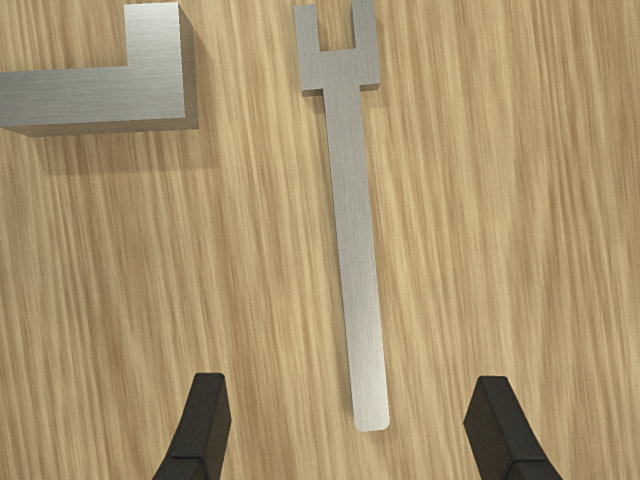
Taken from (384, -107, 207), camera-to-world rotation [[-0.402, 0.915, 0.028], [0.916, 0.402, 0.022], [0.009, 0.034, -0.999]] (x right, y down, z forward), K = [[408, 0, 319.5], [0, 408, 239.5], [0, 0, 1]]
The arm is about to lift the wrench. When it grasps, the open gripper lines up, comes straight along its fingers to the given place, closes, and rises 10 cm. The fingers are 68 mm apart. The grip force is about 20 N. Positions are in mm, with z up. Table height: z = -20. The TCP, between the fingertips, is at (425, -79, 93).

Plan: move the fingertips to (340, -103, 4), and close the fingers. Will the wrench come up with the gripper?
No
